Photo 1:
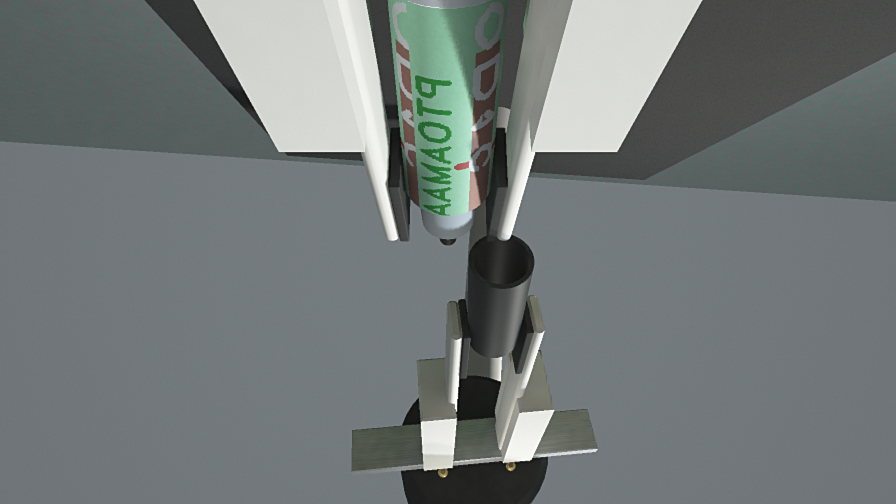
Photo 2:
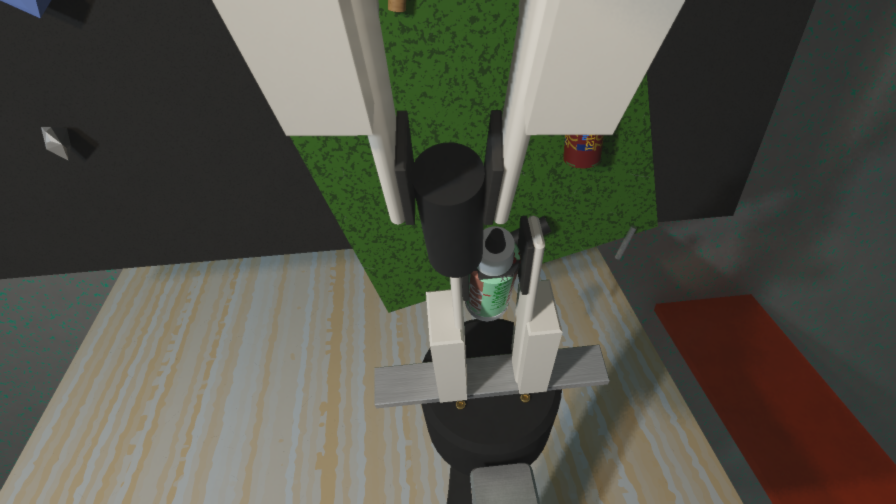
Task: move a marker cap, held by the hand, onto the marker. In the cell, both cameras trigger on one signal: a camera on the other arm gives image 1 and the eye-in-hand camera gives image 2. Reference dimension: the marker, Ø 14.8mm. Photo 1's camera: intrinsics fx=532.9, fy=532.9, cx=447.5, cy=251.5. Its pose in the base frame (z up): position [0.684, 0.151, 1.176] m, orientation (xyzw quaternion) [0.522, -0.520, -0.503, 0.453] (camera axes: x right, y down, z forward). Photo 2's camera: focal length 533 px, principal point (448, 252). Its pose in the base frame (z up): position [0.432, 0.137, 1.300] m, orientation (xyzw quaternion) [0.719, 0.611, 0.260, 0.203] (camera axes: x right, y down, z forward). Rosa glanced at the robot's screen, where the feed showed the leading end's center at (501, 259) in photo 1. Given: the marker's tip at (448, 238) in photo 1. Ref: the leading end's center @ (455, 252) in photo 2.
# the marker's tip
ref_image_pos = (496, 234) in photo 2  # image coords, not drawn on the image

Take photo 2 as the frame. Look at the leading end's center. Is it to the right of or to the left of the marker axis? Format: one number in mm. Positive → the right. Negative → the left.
-13
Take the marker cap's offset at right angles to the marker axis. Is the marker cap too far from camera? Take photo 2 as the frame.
No
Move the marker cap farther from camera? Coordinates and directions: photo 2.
Yes
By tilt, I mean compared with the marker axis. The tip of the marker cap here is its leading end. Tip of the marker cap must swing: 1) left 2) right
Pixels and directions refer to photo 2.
1
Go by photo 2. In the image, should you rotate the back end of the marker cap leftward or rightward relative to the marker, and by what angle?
Rightward, 2°
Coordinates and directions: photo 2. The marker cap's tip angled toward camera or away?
toward
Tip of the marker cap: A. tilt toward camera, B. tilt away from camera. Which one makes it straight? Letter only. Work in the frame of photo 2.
B
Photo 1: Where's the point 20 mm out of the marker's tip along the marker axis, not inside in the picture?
(448, 278)
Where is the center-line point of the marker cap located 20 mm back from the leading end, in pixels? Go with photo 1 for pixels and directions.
(497, 294)
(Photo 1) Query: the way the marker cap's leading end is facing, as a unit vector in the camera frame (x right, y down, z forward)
[-0.02, -0.54, -0.84]
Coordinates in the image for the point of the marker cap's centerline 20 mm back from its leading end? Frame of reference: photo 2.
(452, 225)
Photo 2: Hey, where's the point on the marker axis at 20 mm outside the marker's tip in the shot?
(501, 207)
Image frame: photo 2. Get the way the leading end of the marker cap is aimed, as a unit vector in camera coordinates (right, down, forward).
[0.05, 0.40, 0.92]
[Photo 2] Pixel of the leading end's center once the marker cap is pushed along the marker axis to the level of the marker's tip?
(455, 254)
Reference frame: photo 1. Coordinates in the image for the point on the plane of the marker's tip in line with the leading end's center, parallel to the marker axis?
(501, 256)
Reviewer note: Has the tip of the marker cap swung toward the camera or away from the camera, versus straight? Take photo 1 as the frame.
The tip has swung 3° toward the camera.
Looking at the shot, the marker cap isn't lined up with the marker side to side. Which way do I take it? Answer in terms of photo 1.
Left
